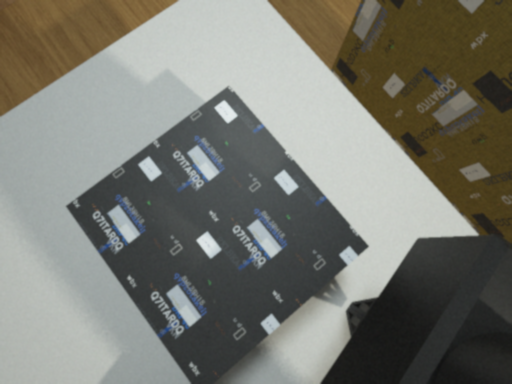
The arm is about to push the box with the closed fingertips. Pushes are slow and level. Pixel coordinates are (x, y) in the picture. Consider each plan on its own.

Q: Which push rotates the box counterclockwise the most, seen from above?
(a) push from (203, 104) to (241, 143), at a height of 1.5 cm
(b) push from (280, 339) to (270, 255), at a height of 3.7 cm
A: (b)

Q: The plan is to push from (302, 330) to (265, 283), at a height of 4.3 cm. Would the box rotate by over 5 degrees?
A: No.

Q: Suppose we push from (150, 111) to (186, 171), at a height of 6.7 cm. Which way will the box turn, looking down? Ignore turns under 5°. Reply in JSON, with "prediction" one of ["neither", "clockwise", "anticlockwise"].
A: {"prediction": "neither"}

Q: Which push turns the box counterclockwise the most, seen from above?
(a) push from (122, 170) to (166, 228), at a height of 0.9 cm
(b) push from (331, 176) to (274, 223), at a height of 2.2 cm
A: (a)
